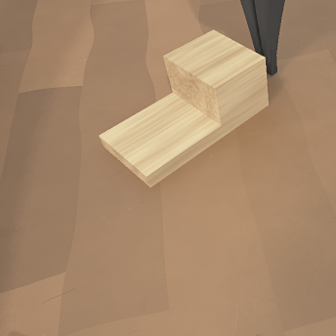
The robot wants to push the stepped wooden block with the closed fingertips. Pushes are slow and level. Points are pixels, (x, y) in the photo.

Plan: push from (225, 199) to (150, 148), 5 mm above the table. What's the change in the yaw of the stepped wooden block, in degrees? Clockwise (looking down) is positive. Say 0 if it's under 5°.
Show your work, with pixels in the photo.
In the photo, it goes mostly left.
The center of mass is at (204, 94). Projected to the push's height, it's at (207, 108).
The push's line passes below the center of mass.
Pushing left, below the center of mass, turns it clockwise.
Answer: 25
